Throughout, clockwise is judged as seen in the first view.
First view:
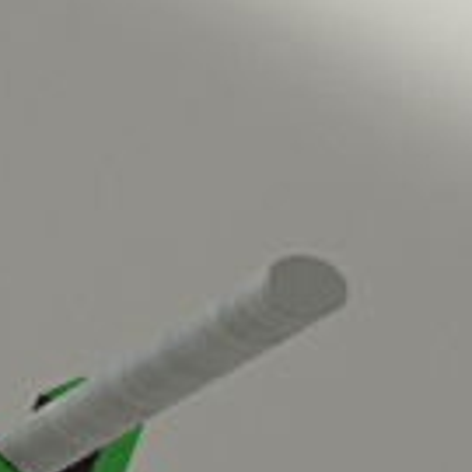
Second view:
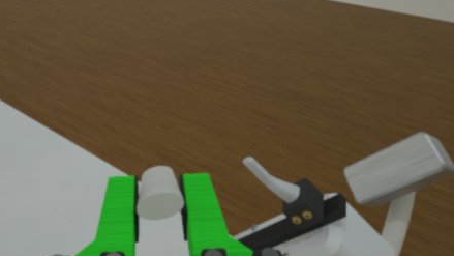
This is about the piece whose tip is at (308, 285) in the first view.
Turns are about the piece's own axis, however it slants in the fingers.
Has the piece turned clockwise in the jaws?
yes
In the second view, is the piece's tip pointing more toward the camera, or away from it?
away
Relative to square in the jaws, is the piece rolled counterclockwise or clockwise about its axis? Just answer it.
clockwise
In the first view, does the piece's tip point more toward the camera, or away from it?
toward
